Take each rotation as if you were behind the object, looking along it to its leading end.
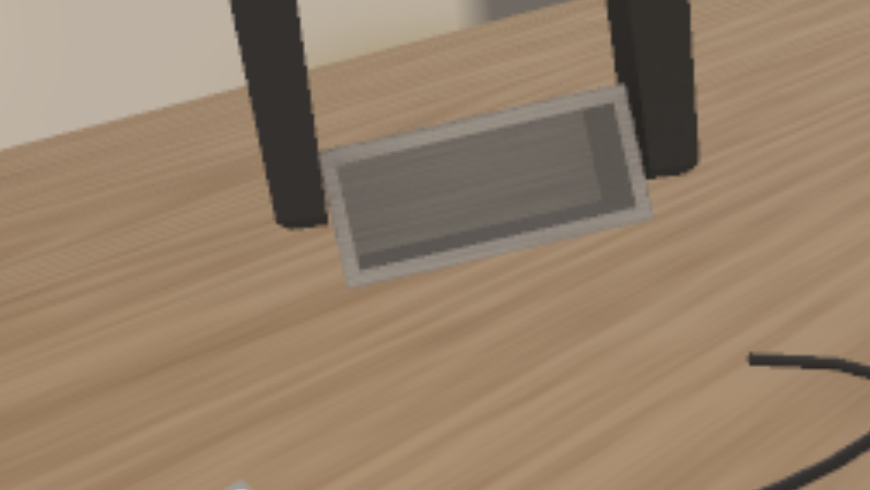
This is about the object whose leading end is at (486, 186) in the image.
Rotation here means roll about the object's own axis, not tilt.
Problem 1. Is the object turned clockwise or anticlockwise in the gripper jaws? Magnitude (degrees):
4.8 degrees clockwise
